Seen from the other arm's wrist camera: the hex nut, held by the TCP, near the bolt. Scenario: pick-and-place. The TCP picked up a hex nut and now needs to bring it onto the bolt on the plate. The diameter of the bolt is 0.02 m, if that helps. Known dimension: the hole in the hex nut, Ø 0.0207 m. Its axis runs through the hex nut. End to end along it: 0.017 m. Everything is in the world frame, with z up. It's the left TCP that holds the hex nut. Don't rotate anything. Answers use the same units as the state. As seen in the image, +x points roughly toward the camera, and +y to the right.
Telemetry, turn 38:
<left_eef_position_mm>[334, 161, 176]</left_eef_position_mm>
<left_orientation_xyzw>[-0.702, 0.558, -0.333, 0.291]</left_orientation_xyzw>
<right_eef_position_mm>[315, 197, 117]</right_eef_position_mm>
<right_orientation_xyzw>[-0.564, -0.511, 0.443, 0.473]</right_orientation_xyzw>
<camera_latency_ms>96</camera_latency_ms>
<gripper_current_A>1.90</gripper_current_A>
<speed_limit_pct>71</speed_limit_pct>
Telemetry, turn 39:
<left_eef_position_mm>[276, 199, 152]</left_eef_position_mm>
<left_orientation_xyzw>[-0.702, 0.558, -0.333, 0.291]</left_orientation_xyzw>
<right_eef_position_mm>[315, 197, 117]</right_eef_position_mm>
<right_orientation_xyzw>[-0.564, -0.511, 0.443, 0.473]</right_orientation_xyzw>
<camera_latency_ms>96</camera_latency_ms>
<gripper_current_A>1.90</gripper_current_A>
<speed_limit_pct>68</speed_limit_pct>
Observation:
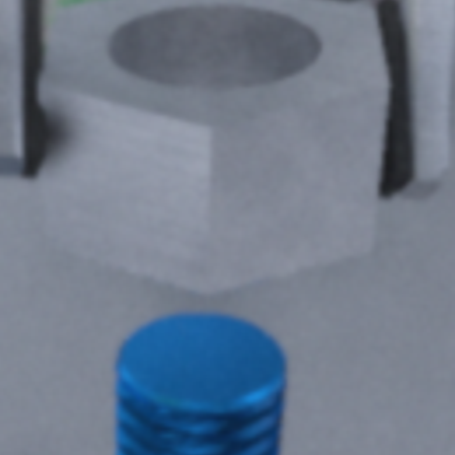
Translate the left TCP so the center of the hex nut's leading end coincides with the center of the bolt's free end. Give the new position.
[276, 199, 133]

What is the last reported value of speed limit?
68%

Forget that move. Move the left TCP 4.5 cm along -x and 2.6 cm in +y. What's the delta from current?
[-45, 26, 0]
